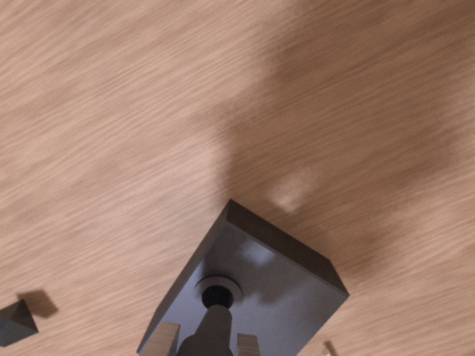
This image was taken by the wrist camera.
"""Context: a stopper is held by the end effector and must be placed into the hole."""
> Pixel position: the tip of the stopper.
(219, 316)
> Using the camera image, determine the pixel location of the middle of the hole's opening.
(217, 298)
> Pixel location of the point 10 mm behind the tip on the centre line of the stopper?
(213, 335)
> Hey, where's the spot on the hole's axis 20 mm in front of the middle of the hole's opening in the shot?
(211, 333)
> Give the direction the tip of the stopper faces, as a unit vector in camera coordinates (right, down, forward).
[0.16, -0.21, 0.96]
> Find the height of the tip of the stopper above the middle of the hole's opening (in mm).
11.6 mm
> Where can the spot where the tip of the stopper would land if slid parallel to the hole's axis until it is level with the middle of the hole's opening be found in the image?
(221, 298)
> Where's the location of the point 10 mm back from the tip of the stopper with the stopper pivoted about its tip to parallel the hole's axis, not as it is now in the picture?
(216, 335)
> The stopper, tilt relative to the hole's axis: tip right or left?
right
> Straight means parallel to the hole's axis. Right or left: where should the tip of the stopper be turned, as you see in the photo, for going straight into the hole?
left
